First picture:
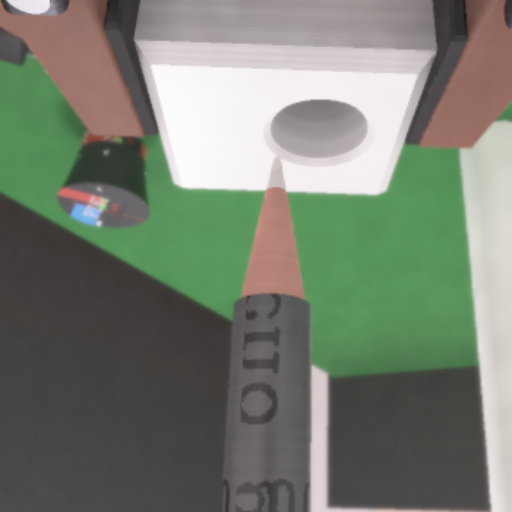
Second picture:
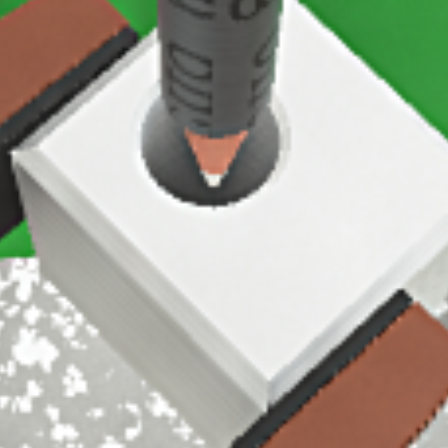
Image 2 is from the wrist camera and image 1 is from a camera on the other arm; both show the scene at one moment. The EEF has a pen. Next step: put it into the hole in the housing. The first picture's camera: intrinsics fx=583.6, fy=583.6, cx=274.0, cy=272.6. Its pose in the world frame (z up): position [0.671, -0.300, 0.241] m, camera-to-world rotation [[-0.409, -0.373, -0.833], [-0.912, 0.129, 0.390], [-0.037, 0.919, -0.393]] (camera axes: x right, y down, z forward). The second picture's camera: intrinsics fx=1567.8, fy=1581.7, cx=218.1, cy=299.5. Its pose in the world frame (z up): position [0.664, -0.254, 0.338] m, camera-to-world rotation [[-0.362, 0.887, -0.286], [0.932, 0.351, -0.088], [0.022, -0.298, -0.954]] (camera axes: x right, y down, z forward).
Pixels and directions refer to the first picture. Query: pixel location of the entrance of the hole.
x=318, y=136
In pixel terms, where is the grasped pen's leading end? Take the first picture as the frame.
x=277, y=158
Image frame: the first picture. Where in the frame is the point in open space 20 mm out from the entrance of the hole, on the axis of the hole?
x=317, y=257
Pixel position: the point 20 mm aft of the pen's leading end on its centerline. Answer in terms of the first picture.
x=272, y=296
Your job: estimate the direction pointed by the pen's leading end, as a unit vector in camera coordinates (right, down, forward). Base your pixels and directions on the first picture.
[0.03, -0.92, 0.39]
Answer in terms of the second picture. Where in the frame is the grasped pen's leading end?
x=213, y=182
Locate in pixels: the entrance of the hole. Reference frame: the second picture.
x=210, y=136
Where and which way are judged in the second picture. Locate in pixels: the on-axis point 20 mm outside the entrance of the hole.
x=215, y=48
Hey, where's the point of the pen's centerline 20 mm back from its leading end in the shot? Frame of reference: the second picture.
x=216, y=93
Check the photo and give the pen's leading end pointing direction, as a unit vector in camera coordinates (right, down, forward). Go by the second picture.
[-0.02, 0.30, 0.95]
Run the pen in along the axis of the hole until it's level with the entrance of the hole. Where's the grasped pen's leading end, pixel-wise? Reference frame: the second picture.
x=211, y=212
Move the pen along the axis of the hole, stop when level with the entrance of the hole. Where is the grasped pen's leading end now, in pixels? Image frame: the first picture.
x=279, y=110
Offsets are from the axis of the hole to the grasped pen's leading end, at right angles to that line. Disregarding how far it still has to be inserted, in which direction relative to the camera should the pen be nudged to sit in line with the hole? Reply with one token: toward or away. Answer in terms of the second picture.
away
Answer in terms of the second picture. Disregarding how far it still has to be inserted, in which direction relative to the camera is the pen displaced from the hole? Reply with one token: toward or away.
toward
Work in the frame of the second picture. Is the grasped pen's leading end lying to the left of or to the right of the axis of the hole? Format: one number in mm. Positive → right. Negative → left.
0.6
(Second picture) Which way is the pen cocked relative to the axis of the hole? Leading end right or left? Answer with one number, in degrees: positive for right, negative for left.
0.6
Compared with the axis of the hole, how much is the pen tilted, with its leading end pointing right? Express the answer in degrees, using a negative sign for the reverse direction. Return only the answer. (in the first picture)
-0.4
